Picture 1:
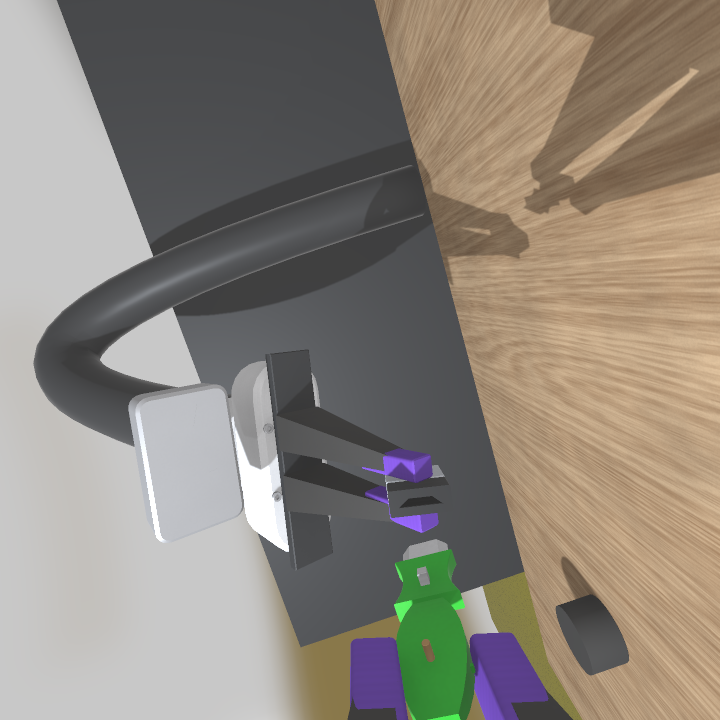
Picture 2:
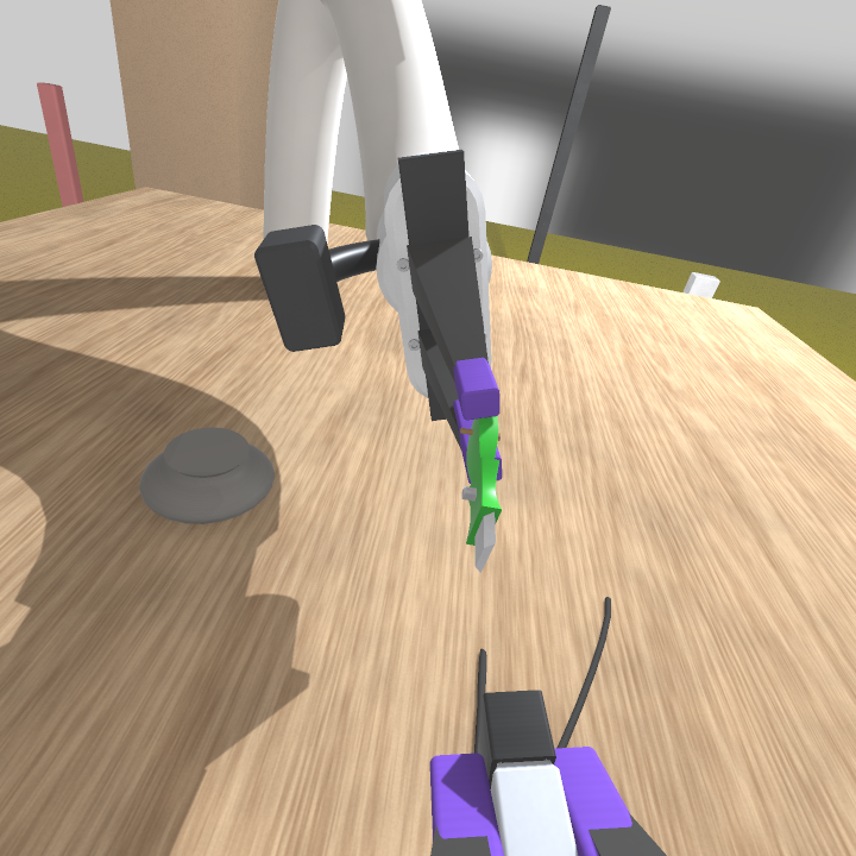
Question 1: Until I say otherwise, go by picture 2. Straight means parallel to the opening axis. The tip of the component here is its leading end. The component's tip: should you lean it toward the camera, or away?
toward
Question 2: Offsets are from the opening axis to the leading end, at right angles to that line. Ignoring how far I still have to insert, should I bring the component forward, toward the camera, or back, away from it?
I should bring it back.
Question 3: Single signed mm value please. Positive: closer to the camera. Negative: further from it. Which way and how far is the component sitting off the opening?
3
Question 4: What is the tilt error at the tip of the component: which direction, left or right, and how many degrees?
Left, 7°
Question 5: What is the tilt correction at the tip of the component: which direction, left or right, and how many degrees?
Right, 7°
